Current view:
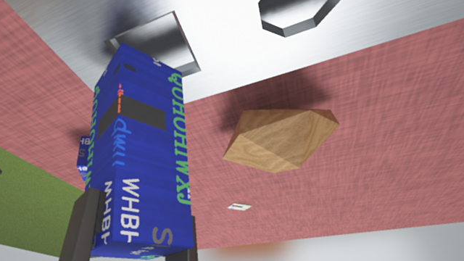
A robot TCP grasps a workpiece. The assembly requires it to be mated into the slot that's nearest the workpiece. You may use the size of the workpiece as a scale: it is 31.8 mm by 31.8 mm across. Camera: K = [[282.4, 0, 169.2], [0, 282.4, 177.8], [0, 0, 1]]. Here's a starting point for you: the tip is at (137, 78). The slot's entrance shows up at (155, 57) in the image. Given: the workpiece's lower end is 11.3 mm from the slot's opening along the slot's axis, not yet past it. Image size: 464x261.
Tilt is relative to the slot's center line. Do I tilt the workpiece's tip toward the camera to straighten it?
No.
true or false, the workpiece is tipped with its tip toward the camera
true
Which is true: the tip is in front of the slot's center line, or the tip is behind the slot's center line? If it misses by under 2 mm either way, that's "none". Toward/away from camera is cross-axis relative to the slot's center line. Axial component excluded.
behind
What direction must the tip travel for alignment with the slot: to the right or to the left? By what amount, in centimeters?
0.87 cm right
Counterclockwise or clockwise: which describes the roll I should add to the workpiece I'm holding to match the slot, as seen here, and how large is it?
Clockwise, 31.2°.
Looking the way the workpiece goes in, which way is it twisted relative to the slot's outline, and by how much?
Counterclockwise, 31.2°
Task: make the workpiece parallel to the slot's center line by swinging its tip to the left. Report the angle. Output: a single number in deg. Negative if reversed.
-2.0
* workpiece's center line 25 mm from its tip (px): (136, 120)
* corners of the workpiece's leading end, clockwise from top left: (122, 42), (180, 71), (148, 106), (95, 85)
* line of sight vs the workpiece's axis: 46.5 degrees
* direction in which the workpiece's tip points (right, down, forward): [-0.03, -0.91, 0.41]
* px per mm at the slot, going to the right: 2.0
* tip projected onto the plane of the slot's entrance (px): (138, 62)
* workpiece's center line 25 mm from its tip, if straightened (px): (134, 119)
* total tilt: 2.8 degrees
